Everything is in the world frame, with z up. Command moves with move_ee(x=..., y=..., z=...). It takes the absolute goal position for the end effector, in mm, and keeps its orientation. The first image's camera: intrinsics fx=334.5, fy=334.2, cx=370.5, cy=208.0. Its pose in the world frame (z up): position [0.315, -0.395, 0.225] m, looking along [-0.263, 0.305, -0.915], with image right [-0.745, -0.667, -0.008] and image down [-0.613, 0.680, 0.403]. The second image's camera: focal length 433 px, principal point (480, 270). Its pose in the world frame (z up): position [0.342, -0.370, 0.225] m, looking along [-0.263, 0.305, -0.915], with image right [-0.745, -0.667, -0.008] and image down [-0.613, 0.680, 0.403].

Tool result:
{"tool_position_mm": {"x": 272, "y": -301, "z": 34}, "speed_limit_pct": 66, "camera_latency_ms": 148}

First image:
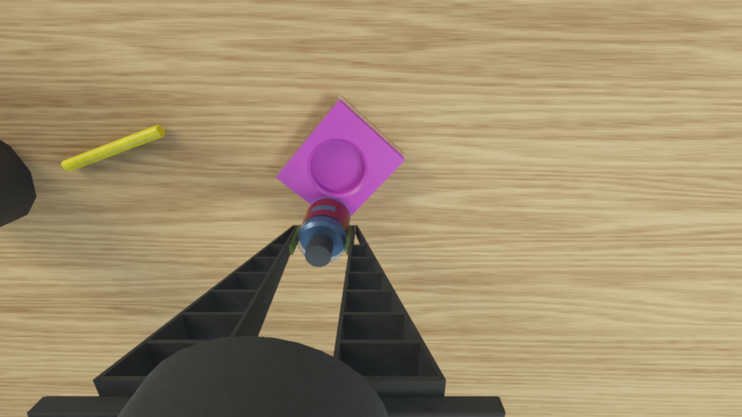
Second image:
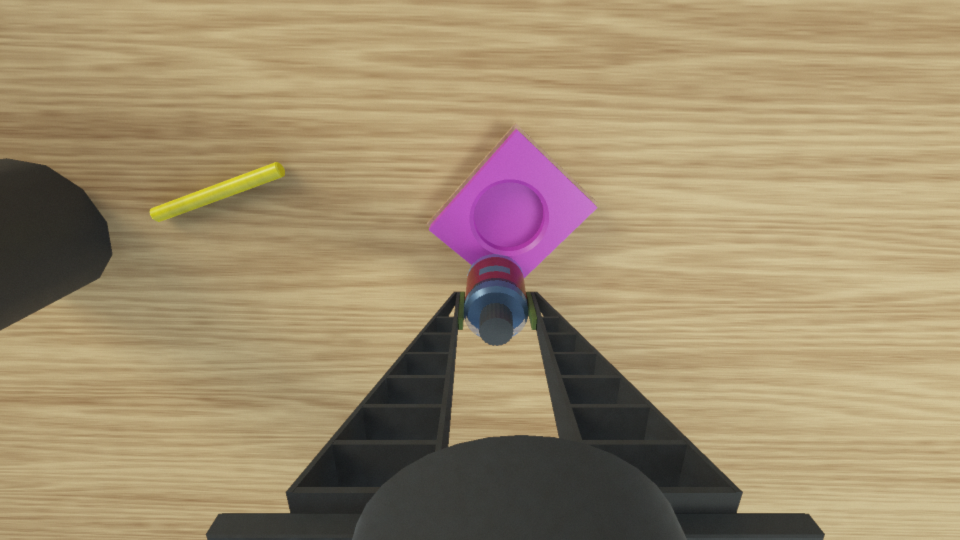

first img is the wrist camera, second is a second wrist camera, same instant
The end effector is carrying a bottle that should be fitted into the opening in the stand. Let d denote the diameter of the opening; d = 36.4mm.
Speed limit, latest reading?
66%
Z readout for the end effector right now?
34
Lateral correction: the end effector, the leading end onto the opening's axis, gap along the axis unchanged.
move_ee(x=289, y=-329, z=34)
